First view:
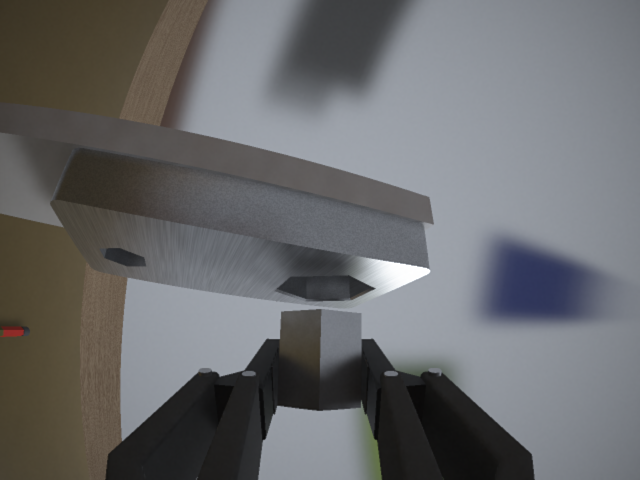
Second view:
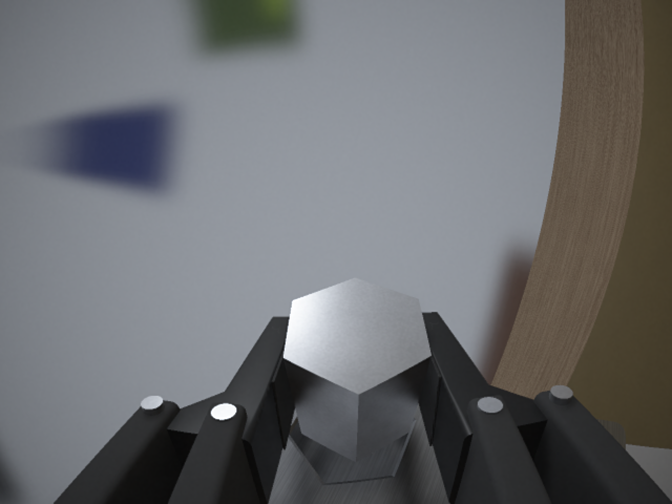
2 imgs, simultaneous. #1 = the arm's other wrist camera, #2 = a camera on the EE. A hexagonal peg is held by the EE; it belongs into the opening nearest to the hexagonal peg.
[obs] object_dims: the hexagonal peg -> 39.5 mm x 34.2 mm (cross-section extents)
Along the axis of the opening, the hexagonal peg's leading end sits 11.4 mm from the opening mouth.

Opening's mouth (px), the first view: (324, 290)
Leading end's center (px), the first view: (321, 316)
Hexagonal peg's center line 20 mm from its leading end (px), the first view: (320, 360)
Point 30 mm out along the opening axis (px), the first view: (323, 356)
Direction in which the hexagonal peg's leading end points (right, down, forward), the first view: [0.02, -0.93, 0.37]
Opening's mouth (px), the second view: (351, 428)
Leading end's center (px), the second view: (355, 408)
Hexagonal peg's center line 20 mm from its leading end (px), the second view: (356, 374)
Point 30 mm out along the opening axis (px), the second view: (350, 388)
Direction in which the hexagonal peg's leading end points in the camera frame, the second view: [0.03, 0.83, 0.56]
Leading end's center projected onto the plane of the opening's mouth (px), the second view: (355, 421)
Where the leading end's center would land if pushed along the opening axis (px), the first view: (321, 291)
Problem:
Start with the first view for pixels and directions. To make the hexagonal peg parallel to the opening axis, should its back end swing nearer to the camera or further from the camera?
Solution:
Nearer
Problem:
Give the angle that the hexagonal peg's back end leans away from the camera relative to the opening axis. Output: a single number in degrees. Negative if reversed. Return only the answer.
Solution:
3.3
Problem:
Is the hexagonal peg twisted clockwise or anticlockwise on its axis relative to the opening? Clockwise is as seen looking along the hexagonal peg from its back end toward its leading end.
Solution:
Anticlockwise
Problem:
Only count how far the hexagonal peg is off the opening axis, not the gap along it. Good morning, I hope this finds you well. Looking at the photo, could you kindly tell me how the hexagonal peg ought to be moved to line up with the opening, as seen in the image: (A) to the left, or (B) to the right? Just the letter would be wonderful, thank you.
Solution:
B
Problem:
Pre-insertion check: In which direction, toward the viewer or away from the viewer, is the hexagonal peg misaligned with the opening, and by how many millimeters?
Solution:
Away from the viewer, 2.8 mm
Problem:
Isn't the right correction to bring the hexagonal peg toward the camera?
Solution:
Yes
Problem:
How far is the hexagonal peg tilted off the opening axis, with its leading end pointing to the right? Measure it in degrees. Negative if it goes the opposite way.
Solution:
0.9
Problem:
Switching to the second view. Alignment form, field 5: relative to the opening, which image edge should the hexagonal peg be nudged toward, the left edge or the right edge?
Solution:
Left edge
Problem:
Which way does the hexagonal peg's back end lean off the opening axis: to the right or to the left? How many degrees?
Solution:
0.9 degrees right
